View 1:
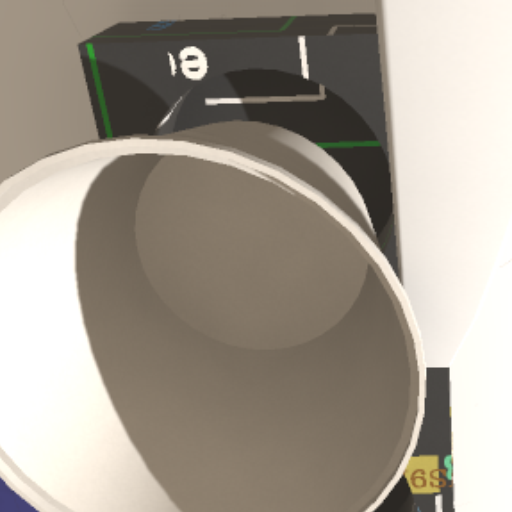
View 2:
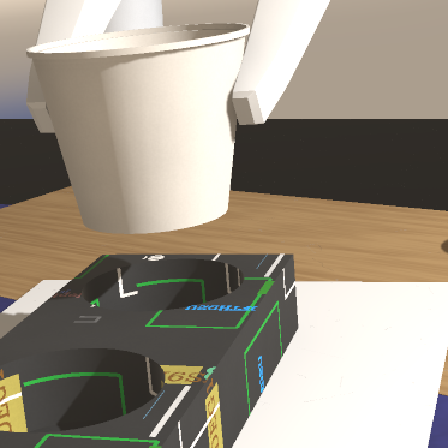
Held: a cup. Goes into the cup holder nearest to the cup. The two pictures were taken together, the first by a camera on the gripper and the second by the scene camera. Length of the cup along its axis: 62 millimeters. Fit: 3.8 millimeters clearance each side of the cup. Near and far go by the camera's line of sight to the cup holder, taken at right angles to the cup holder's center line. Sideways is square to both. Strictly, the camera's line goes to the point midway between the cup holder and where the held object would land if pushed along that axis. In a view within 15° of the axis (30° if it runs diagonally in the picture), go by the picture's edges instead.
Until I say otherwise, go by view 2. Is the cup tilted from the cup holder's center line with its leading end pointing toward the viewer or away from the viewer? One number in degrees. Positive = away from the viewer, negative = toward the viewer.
0
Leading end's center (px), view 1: (253, 244)
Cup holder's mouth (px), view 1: (270, 200)
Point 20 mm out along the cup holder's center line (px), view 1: (256, 229)
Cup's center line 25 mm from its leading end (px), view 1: (230, 290)
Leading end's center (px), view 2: (155, 214)
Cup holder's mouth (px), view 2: (162, 283)
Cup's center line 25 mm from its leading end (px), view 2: (148, 144)
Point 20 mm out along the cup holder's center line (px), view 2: (157, 230)
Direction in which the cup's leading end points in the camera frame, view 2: [0.11, 0.95, 0.28]
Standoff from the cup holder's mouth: 26 mm
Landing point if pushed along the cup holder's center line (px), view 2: (162, 284)
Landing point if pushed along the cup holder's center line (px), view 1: (272, 204)
